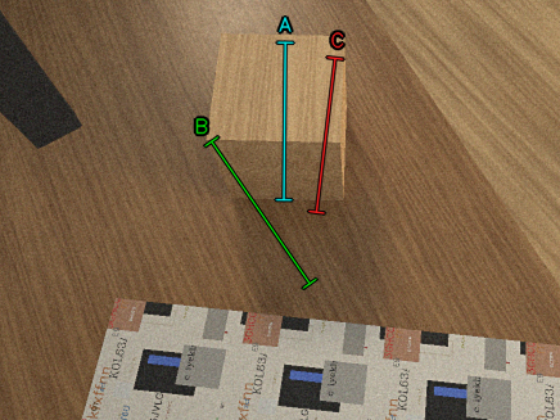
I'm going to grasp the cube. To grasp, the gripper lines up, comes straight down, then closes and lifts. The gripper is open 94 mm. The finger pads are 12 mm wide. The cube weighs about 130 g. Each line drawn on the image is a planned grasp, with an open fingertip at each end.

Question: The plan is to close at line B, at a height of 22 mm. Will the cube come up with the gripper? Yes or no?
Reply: No
